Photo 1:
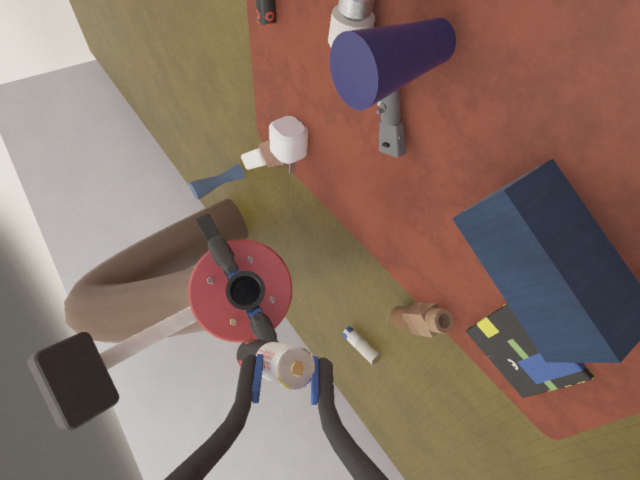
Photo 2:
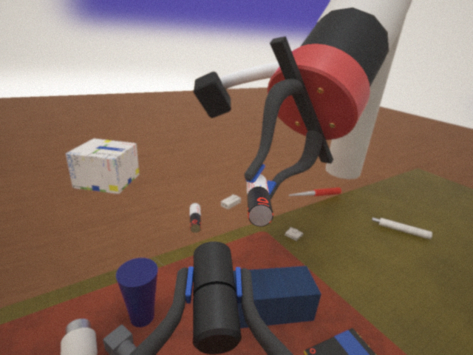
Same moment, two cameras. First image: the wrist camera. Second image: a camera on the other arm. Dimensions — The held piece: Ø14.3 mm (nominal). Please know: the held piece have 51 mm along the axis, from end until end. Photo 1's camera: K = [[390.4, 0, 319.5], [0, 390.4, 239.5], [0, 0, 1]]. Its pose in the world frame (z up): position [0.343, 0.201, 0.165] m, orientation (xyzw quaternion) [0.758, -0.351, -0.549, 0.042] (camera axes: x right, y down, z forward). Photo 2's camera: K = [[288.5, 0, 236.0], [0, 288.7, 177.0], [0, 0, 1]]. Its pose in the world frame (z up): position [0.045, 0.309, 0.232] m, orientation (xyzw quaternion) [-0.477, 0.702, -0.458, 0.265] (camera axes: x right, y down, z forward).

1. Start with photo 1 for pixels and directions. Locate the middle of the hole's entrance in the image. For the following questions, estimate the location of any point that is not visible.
(245, 290)
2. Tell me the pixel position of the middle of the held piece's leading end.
(251, 354)
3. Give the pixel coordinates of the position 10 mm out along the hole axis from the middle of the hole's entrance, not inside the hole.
(245, 289)
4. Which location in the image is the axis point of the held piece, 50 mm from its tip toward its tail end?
(296, 368)
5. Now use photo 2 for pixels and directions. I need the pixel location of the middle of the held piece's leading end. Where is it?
(260, 215)
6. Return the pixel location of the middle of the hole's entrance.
(212, 254)
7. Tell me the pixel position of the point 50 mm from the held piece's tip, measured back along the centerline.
(256, 182)
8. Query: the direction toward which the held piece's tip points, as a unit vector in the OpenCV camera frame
[-0.02, 0.35, -0.94]
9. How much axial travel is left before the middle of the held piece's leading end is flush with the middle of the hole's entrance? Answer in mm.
15.8 mm
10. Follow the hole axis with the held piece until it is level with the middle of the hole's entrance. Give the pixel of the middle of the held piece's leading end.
(266, 236)
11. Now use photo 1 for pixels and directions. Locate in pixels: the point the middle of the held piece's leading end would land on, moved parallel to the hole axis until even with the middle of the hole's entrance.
(251, 350)
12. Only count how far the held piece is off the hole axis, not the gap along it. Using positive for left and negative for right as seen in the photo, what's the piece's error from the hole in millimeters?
-3.8 mm
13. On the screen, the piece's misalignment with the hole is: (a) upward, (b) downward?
(b) downward
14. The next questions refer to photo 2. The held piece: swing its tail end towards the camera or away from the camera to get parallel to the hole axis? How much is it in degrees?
towards, 16°
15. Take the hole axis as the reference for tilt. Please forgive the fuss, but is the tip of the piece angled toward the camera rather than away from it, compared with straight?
Yes
